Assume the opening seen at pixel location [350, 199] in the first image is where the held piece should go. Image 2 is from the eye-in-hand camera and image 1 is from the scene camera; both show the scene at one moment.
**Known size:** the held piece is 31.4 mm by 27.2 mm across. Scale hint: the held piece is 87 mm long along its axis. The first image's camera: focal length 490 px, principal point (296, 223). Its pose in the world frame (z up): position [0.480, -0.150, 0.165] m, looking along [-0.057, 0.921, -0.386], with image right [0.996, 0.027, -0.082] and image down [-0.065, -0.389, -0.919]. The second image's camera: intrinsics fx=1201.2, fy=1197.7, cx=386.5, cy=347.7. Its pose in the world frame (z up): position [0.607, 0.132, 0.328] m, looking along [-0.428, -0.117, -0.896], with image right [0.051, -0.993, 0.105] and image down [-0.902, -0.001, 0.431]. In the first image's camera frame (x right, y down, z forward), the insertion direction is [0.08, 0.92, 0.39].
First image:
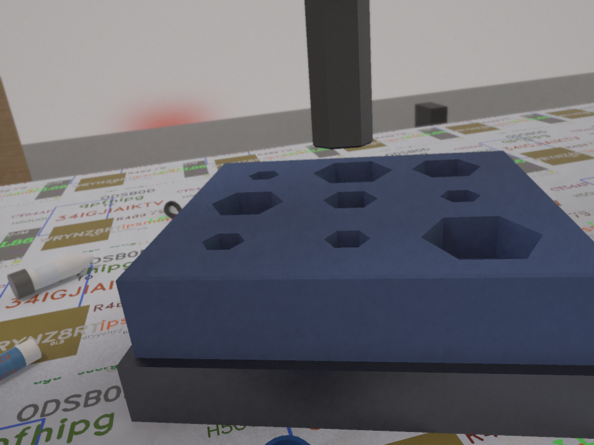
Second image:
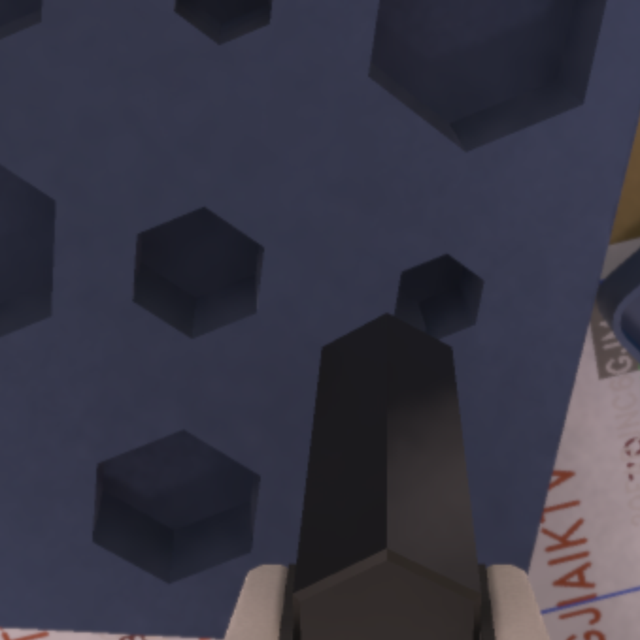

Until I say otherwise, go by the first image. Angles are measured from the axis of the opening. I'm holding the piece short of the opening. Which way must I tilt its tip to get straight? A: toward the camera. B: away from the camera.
B

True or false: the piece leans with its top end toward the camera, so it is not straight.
False

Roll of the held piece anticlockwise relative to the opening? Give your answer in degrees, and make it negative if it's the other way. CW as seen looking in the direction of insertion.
9

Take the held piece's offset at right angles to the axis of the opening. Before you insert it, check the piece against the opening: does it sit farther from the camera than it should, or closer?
Closer

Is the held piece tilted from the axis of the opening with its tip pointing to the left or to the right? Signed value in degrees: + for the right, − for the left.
0

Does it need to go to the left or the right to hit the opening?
right

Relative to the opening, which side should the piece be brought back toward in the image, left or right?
Right
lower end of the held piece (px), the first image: (342, 145)
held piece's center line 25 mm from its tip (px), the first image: (340, 95)
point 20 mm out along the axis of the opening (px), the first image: (348, 169)
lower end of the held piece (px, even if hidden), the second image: (387, 378)
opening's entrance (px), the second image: (198, 274)
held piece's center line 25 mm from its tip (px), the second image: (387, 435)
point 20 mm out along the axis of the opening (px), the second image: (194, 307)
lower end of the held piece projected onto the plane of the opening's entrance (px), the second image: (367, 294)
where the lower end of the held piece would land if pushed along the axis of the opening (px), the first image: (346, 225)

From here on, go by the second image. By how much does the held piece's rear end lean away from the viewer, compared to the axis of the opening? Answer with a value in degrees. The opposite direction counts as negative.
-1
